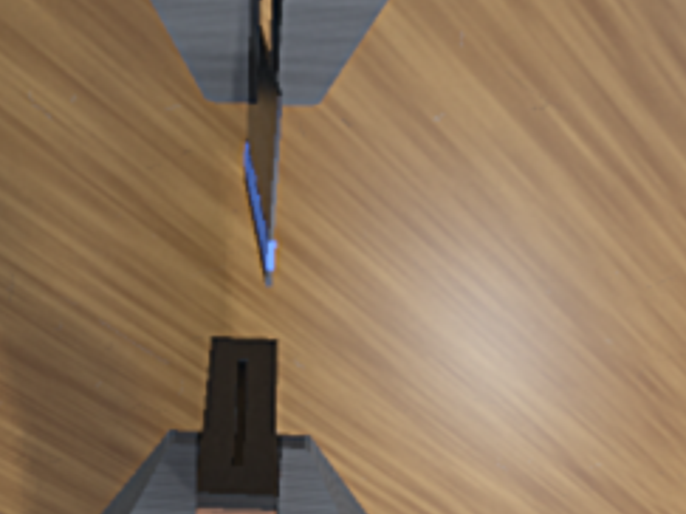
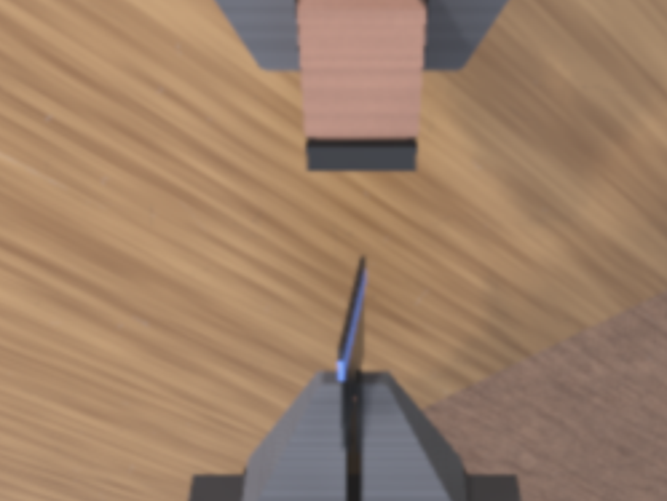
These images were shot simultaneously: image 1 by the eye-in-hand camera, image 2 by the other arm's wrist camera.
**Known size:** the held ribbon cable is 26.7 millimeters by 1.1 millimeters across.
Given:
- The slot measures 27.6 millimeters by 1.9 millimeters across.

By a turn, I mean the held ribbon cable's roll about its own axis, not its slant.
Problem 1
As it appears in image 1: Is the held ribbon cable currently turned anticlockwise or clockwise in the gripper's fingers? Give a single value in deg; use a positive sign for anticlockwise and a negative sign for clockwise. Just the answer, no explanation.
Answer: 10

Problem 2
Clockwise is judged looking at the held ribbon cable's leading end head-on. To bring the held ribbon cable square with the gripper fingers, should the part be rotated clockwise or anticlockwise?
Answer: Anticlockwise
